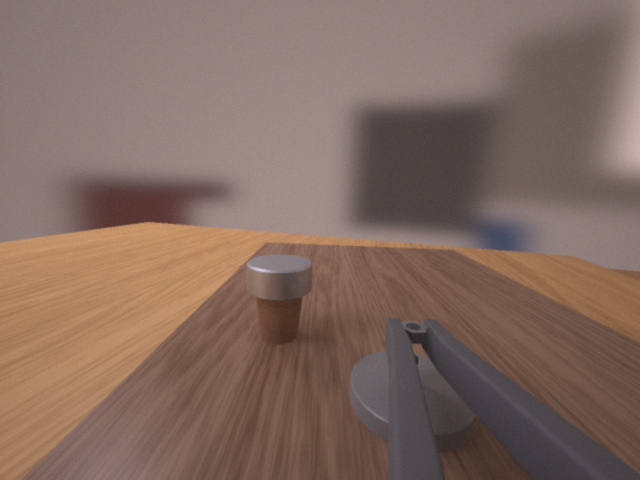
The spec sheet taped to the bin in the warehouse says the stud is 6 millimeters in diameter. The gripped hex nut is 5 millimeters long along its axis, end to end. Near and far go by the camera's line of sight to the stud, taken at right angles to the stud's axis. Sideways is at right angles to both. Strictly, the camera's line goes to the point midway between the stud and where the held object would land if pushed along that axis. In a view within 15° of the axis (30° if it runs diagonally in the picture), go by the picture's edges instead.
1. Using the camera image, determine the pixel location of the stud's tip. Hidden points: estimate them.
[411, 356]
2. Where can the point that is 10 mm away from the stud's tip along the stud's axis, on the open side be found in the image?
[413, 334]
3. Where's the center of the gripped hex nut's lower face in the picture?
[412, 338]
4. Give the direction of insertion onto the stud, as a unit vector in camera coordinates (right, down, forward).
[-0.04, 0.98, 0.19]
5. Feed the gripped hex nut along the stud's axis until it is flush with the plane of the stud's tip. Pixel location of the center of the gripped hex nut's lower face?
[410, 355]
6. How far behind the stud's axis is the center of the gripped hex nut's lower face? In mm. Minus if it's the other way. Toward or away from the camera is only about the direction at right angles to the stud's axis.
+0.6
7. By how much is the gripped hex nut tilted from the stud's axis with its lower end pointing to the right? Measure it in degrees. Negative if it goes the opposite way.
0
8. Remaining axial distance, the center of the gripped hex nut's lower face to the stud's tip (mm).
8.1 mm
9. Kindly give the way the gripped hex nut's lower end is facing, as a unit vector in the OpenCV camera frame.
[-0.03, 0.98, 0.19]
